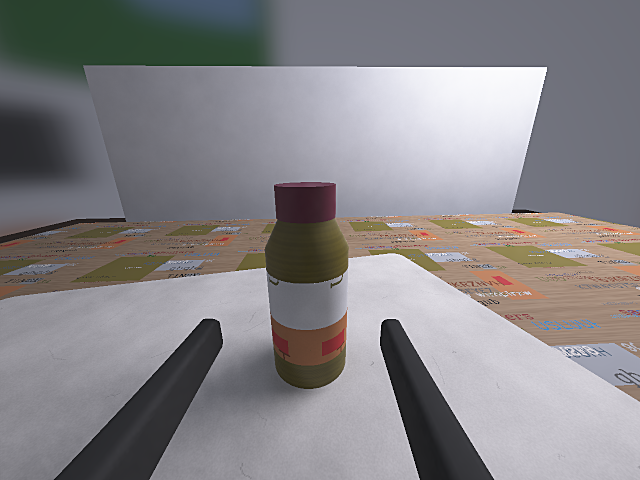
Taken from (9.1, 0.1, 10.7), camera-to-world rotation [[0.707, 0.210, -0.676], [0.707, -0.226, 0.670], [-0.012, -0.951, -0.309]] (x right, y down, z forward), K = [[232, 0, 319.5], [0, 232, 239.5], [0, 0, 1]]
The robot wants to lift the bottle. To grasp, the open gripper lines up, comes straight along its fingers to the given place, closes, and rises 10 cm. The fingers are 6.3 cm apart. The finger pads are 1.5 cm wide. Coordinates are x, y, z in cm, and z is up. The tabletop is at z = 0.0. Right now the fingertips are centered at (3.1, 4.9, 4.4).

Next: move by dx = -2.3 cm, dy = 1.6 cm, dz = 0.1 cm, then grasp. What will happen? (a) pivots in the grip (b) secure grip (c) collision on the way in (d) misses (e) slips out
b

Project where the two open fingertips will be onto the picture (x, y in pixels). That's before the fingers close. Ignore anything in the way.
(232, 292) and (356, 292)

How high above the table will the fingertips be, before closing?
4.5 cm

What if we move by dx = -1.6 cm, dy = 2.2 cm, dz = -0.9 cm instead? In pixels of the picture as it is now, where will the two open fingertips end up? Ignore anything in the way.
(252, 312) and (374, 312)

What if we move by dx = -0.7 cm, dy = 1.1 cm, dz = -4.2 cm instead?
(249, 384) and (374, 385)
